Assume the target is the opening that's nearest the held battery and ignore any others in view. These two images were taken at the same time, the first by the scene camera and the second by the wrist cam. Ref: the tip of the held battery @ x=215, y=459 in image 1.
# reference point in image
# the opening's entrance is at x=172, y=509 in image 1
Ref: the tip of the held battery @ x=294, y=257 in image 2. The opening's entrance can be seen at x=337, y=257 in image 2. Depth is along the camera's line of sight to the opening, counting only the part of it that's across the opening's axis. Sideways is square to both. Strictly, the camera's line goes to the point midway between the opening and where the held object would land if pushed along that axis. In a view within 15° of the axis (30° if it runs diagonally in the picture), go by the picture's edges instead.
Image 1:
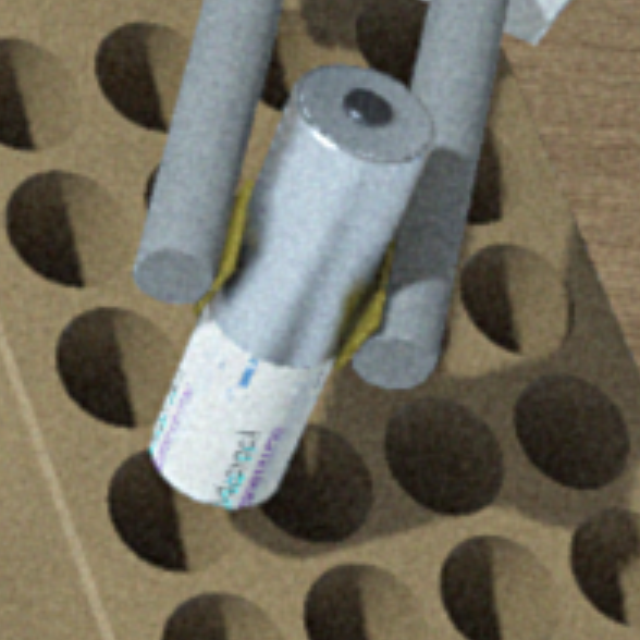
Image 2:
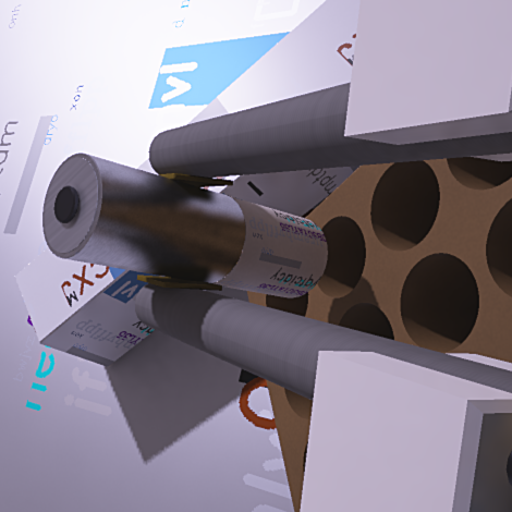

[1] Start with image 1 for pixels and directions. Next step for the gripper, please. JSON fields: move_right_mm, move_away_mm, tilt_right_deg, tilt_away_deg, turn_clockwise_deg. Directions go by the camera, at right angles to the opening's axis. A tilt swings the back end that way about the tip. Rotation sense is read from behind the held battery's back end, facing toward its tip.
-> {"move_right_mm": -0.2, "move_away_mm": -2.4, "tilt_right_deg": 12, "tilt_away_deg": -13, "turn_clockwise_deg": 0}
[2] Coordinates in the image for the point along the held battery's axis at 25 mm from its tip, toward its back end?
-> x=264, y=344
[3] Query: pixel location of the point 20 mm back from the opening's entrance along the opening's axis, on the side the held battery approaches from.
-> x=216, y=455
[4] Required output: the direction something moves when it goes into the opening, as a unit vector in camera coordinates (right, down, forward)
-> [-0.32, 0.36, 0.88]
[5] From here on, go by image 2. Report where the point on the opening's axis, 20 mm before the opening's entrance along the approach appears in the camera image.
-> x=274, y=251
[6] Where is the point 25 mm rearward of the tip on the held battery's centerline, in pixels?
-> x=227, y=242
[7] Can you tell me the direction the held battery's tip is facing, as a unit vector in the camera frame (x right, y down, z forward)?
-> [0.78, 0.11, 0.62]
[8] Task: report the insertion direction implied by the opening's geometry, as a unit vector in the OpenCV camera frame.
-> [0.93, 0.05, 0.36]
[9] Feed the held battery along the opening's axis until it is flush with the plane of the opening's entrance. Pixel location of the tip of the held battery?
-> x=342, y=261
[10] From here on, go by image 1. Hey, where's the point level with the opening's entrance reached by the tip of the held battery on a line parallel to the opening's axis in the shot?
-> x=181, y=500
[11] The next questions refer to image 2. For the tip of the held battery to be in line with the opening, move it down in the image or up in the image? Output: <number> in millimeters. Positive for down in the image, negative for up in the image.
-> -1.2
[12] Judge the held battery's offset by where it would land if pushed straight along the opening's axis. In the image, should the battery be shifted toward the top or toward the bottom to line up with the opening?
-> Toward the top
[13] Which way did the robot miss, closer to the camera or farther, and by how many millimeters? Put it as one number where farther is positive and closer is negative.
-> -2.1 mm
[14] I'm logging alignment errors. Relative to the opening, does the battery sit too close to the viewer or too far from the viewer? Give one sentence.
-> It sits too close to the viewer.
